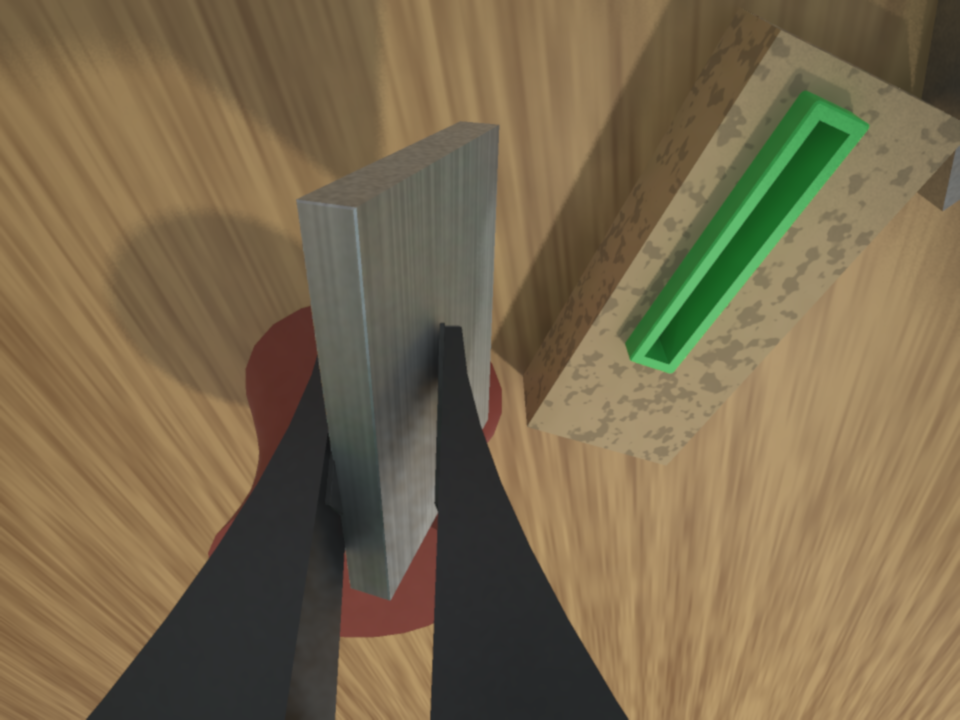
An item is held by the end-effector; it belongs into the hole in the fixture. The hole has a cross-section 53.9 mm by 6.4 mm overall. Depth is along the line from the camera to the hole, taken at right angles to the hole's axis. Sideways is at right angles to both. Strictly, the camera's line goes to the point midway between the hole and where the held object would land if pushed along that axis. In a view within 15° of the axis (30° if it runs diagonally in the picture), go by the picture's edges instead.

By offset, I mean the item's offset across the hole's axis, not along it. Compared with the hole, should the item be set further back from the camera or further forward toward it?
Further back
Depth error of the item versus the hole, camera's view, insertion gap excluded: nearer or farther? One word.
nearer
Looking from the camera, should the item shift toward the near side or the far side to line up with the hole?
Far side
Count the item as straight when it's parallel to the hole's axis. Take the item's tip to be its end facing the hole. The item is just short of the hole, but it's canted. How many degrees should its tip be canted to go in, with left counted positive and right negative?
+14°
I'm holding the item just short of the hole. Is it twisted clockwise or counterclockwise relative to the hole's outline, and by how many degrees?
Counterclockwise, 21 degrees.
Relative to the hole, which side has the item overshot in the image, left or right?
Left
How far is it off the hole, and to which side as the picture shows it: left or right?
44.3 mm to the left
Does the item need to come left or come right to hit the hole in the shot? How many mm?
Right, 44.3 mm
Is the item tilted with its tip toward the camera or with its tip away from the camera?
It's tilted 15° with its tip away from the camera.
